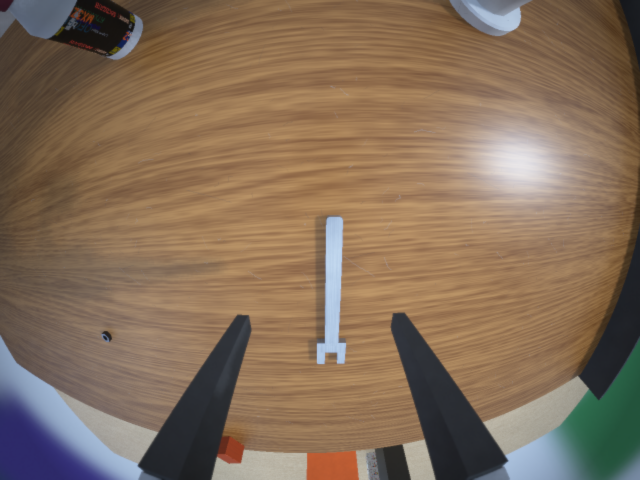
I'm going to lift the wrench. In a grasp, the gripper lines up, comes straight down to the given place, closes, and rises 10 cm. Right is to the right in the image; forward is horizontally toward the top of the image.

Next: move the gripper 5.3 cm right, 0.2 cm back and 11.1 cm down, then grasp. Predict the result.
A finger hits the wrench on the way in.

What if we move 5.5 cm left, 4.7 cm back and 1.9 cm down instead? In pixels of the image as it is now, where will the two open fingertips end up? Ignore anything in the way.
(196, 351) and (297, 358)

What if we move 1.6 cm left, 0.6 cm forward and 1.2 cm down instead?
(228, 299) and (361, 300)
